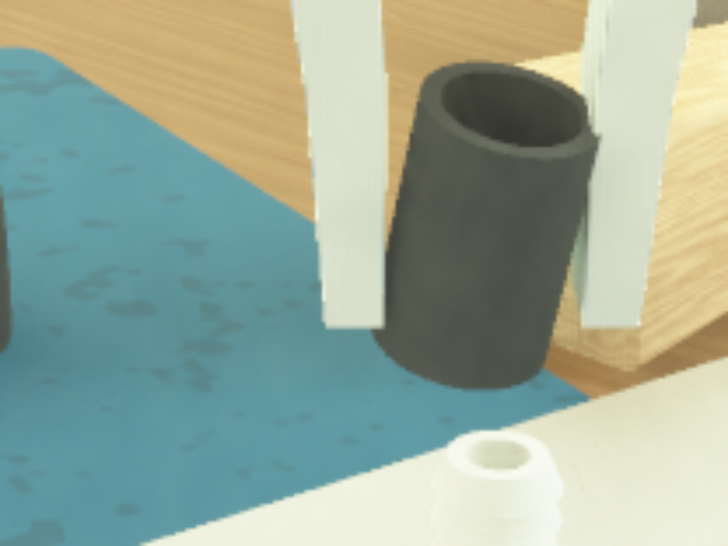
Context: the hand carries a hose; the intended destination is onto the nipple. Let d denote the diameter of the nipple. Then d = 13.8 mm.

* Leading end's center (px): (458, 341)
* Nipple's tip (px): (498, 454)
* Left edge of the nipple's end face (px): (446, 452)
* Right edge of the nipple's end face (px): (549, 456)
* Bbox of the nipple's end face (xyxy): [446, 430, 549, 479]
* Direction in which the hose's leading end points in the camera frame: [-0.25, 0.78, 0.58]
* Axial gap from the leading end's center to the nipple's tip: 13 mm
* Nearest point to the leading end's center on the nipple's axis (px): (502, 339)
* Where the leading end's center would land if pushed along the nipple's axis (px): (455, 456)
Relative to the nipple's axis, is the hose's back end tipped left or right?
Right
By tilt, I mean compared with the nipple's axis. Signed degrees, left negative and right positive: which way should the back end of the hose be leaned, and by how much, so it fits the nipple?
-10°
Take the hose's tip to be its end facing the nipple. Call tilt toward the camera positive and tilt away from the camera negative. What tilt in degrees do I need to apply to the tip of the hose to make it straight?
+6°
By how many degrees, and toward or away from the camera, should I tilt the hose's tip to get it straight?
6 degrees, toward the camera.
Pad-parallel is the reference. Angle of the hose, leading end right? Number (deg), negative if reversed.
-9
